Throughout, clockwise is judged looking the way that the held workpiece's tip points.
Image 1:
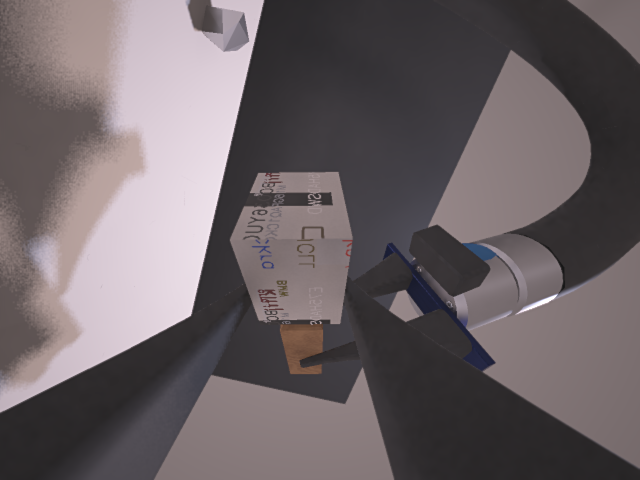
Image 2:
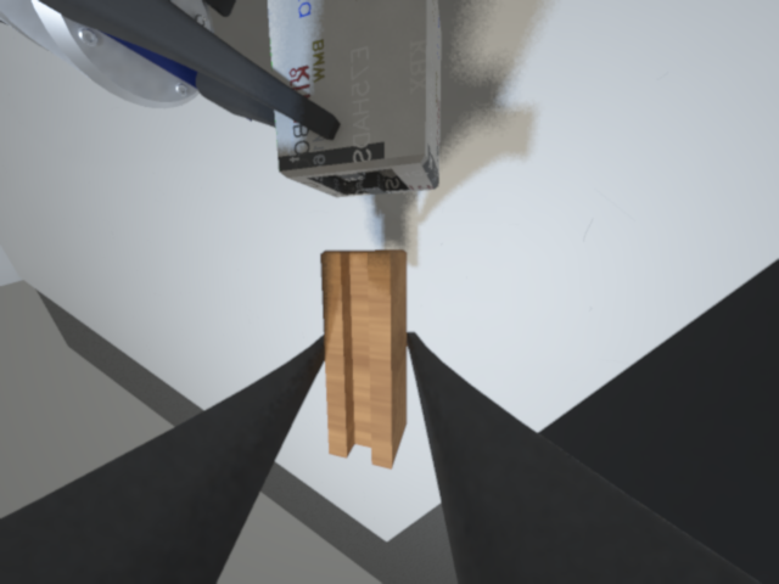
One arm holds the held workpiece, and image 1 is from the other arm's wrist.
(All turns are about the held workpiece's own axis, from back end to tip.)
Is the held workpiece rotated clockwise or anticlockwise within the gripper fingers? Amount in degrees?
16.9 degrees anticlockwise
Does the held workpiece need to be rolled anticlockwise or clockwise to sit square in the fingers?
Clockwise
